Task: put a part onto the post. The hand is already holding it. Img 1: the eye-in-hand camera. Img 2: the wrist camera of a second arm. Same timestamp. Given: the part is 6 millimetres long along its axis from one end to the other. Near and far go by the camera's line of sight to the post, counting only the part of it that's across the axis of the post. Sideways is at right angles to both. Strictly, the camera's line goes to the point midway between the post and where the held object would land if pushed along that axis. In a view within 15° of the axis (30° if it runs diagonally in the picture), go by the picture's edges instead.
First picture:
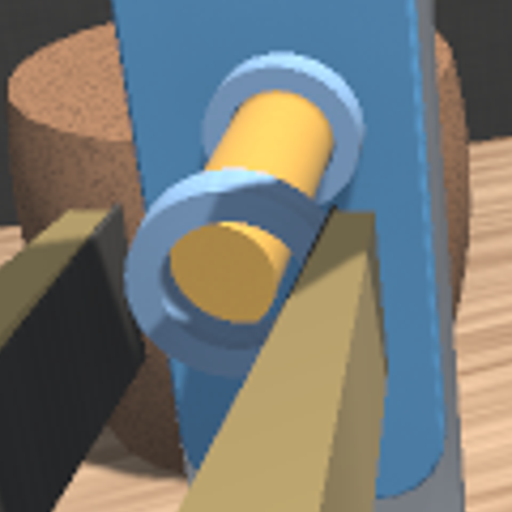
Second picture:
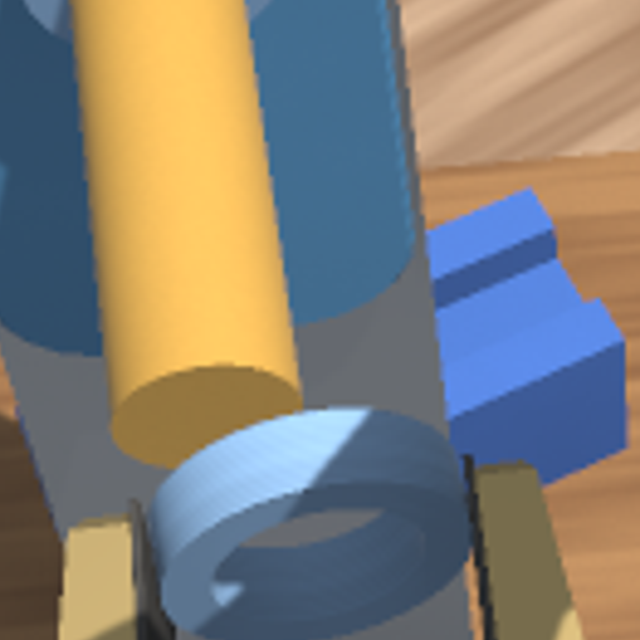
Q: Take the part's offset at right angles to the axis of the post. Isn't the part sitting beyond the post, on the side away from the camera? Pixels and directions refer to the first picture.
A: No
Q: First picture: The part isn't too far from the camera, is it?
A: No, it isn't.
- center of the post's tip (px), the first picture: [214, 279]
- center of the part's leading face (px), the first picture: [241, 261]
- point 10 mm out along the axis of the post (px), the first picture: [195, 320]
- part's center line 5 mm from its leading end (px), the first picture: [234, 283]
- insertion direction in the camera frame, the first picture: [-0.02, -0.46, 0.89]
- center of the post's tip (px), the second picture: [207, 418]
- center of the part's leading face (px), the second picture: [303, 492]
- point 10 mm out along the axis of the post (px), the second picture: [221, 537]
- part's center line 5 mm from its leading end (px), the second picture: [317, 555]
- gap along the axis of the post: 12.2 mm
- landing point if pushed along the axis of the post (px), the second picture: [282, 344]
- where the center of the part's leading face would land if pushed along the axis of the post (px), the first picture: [262, 214]
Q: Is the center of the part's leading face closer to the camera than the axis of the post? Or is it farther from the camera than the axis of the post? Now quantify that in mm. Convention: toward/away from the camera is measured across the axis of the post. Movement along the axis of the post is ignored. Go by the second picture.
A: 8.3 mm closer
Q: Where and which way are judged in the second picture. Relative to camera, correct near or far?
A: Far
